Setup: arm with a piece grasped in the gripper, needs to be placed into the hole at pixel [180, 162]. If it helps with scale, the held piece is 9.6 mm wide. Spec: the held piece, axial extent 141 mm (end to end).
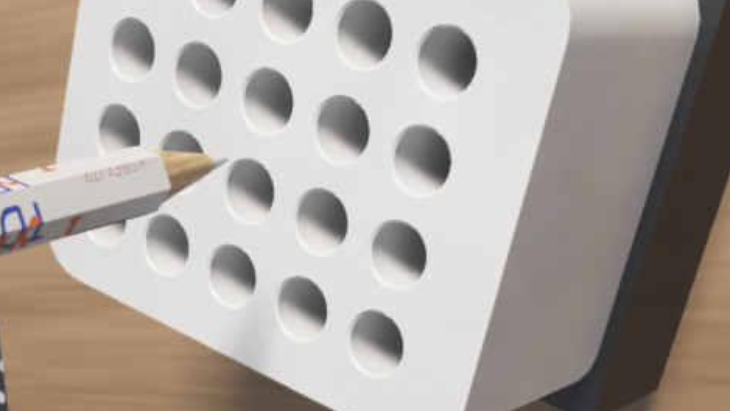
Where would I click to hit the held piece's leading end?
(225, 158)

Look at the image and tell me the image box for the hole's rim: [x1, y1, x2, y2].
[158, 132, 203, 191]

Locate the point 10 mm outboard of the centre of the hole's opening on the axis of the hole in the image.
(140, 167)

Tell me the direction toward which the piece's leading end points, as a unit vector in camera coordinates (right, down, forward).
[0.63, -0.27, 0.73]

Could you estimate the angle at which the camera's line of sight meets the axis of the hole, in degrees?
42

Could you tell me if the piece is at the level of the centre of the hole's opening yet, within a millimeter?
No

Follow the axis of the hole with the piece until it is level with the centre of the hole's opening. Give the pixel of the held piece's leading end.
(302, 149)

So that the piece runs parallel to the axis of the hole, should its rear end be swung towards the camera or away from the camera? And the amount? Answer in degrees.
3° towards

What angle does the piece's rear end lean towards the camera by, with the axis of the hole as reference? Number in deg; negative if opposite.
-3

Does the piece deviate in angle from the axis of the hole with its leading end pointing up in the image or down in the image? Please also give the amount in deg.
5° up

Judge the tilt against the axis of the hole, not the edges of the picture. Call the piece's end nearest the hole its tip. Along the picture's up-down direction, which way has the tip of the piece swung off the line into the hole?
Upward

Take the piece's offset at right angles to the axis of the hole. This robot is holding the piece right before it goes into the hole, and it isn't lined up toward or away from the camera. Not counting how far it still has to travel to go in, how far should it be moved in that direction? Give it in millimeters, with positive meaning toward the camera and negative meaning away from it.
-26.1 mm

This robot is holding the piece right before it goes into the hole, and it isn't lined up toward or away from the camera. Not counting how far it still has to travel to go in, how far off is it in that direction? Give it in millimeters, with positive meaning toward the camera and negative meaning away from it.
+26.1 mm

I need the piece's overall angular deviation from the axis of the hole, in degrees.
6
